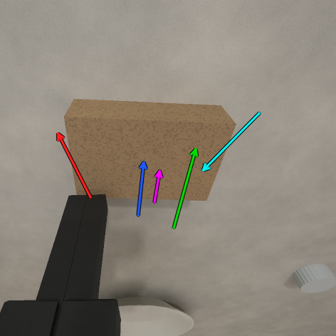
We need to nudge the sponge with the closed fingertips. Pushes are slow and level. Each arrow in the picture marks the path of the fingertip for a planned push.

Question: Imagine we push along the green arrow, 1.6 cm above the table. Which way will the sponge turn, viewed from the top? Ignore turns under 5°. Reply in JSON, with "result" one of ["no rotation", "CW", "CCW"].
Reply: {"result": "CCW"}
